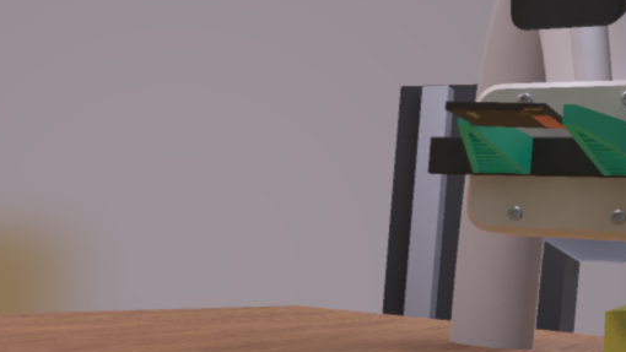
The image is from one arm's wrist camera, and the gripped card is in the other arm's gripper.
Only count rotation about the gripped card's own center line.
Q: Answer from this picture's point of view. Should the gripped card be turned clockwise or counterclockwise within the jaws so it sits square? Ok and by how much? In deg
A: 2° counterclockwise
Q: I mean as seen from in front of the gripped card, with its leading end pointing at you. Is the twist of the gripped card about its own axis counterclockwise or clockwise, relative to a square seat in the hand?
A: clockwise
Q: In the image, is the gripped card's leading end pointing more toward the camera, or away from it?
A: toward
